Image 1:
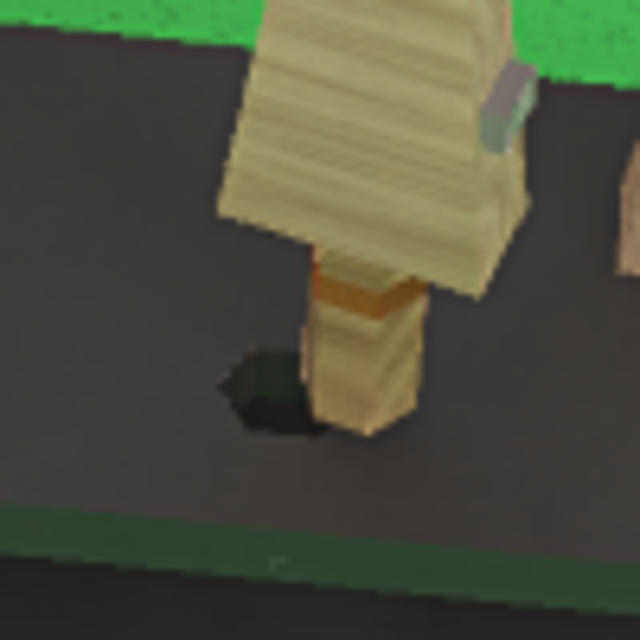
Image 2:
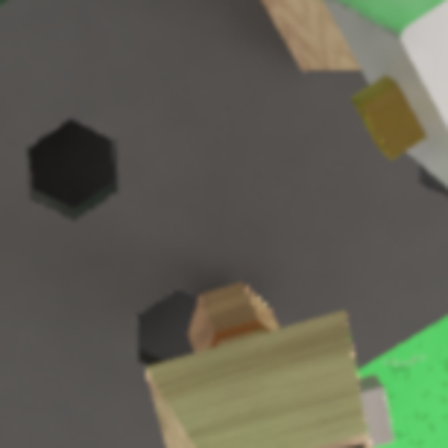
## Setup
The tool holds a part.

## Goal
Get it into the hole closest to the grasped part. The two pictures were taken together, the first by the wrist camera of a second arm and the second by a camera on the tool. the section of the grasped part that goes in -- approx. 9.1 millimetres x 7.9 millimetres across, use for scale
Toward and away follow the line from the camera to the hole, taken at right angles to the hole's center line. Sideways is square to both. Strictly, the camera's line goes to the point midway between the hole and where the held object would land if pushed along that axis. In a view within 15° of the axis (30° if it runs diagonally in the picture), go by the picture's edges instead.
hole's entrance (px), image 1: (287, 390)
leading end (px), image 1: (358, 391)
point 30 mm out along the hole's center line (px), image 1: (310, 75)
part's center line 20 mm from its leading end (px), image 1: (373, 199)
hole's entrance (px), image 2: (180, 335)
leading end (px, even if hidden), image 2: (228, 320)
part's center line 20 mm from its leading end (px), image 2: (256, 387)
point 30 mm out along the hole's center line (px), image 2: (207, 426)
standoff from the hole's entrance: 0.16 cm
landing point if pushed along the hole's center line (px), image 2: (226, 316)
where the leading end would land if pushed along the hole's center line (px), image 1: (357, 406)
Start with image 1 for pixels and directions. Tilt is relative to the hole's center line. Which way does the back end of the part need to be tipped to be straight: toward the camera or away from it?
The back end needs to be tipped away from the camera.
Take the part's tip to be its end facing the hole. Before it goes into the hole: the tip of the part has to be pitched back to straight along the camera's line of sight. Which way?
Toward the lens
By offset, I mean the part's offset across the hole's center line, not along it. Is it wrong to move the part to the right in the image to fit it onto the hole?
Yes
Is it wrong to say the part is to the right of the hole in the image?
No
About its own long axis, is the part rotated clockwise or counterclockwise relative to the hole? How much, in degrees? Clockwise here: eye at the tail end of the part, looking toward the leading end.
17 degrees clockwise
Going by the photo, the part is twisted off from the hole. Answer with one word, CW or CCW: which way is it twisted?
CW
